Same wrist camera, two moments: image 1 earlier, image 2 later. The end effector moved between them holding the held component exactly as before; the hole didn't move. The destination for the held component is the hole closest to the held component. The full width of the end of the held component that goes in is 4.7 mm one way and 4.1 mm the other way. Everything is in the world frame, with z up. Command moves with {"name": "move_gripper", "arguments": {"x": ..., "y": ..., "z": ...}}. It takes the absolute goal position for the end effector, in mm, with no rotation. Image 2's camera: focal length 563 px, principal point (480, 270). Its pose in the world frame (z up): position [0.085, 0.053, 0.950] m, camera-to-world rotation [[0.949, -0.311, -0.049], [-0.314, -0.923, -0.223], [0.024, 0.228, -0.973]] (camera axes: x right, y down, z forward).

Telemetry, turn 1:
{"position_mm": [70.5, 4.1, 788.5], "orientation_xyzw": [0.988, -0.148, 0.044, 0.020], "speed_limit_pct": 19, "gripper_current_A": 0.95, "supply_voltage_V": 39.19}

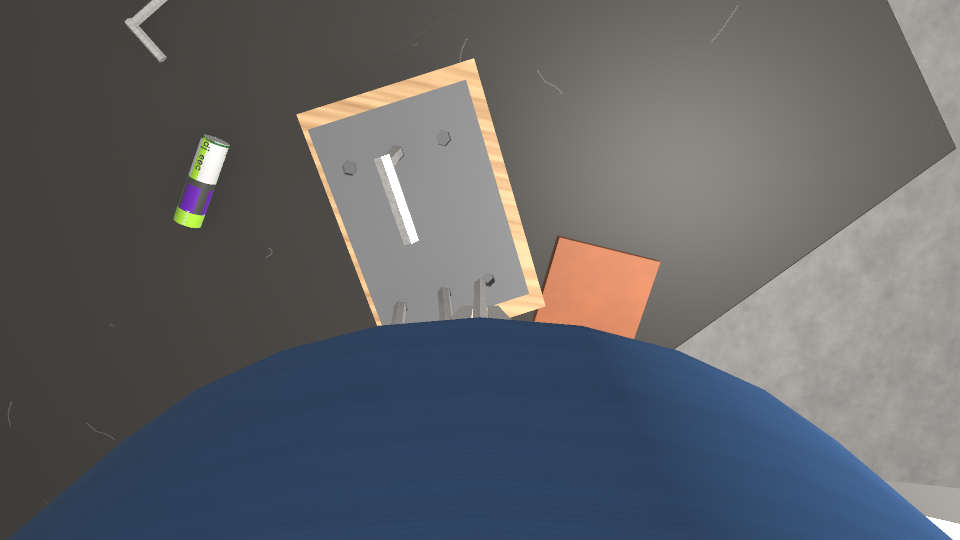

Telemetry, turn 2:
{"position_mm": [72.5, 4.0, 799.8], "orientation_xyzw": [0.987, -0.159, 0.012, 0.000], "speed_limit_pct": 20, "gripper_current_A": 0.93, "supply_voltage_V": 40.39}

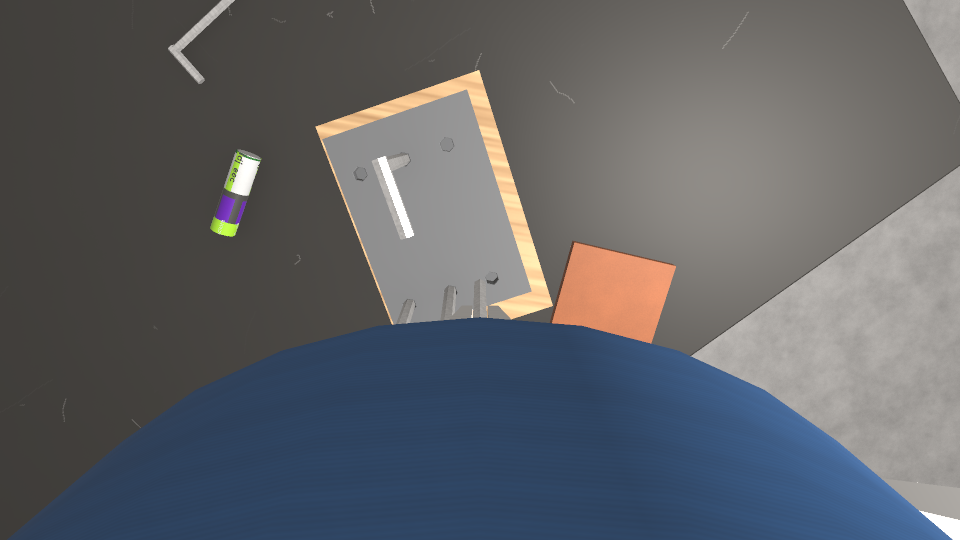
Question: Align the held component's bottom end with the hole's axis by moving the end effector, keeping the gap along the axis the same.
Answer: {"name": "move_gripper", "arguments": {"x": 76.7, "y": 0.1, "z": 799.8}}
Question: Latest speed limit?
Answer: 20%
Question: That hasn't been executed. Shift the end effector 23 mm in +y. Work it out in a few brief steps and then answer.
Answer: Now at [72.5, 4.0, 799.8]
Move by [0.0, 23.0, 0.0]
x: 72.5 + 0.0 = 72.5
y: 4.0 + 23.0 = 27.0
z: 799.8 + 0.0 = 799.8
Answer: {"name": "move_gripper", "arguments": {"x": 72.5, "y": 27.0, "z": 799.8}}
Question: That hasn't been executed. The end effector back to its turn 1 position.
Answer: {"name": "move_gripper", "arguments": {"x": 70.5, "y": 4.1, "z": 788.5}}
